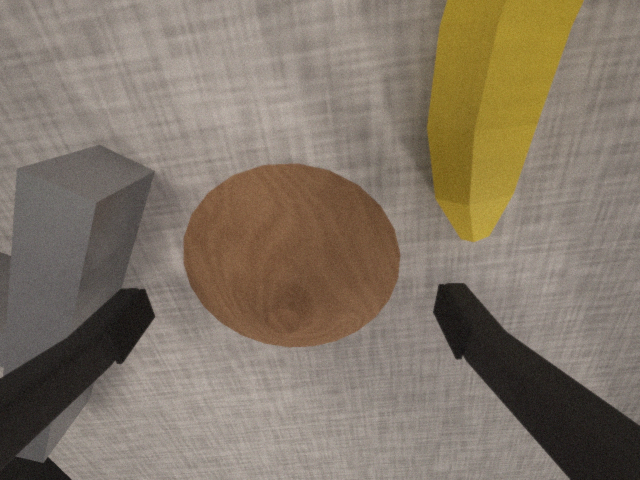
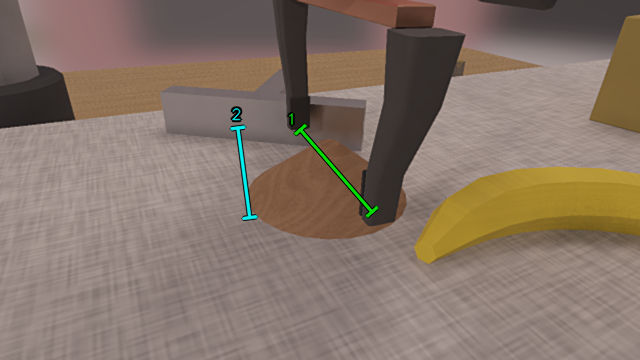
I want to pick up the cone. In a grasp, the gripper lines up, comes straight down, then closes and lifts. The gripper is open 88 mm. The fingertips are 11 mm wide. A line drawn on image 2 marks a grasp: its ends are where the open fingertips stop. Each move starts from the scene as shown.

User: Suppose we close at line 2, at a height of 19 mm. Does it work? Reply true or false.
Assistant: false

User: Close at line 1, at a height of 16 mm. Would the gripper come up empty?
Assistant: Yes

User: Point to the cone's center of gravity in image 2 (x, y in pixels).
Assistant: (327, 178)
